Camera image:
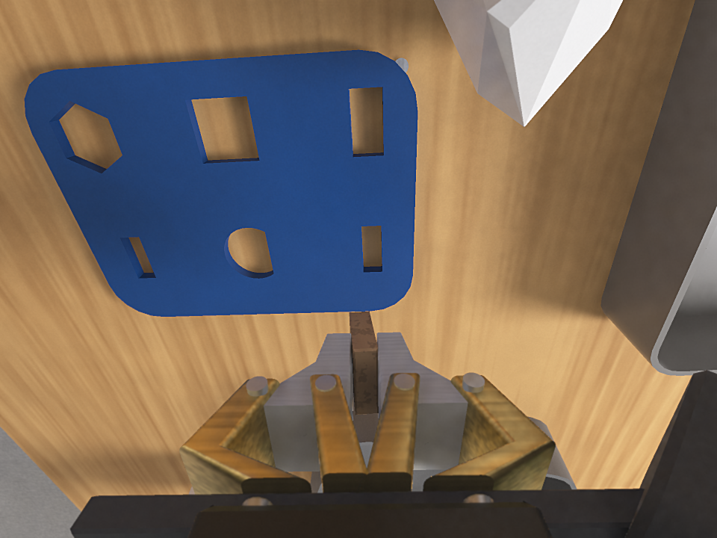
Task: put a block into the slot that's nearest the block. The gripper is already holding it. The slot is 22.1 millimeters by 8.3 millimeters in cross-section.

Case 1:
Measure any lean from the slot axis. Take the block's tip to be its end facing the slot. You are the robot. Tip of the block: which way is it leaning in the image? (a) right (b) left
b
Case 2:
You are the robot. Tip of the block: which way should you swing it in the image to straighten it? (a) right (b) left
a
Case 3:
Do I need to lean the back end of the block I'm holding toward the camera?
No.
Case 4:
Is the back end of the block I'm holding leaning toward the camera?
Yes.
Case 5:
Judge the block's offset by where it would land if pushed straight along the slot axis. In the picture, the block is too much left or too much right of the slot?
Too much left
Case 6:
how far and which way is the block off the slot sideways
4.1 mm left
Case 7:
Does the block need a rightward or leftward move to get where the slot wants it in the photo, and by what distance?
Rightward, 4.1 mm
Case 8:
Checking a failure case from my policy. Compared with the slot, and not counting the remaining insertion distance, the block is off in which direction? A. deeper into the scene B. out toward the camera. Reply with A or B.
A
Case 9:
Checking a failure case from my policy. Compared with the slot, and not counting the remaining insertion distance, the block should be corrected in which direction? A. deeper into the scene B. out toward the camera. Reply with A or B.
B
